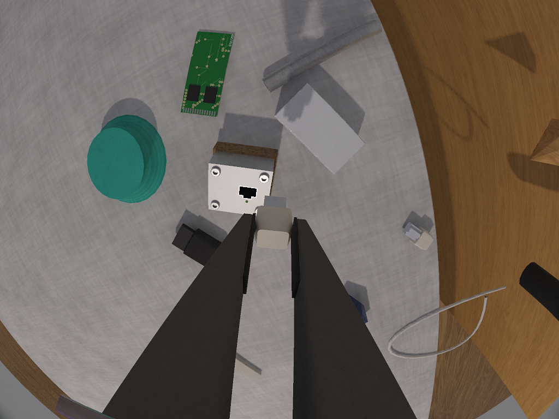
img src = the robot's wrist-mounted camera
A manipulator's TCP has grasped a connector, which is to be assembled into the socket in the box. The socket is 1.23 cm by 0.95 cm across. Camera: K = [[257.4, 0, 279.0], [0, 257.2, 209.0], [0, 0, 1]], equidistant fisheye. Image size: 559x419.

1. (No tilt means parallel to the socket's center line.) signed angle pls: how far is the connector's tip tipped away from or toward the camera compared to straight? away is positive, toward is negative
+4°
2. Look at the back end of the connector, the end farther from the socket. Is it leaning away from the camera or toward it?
Toward it
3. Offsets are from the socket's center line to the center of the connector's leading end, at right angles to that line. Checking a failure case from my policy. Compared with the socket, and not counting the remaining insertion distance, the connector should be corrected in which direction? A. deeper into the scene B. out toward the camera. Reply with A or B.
A
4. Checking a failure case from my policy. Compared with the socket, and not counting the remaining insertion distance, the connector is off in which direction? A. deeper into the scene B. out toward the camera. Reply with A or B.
B
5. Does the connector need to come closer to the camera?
No.
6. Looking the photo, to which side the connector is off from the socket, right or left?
Right
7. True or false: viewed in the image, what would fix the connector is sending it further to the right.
False
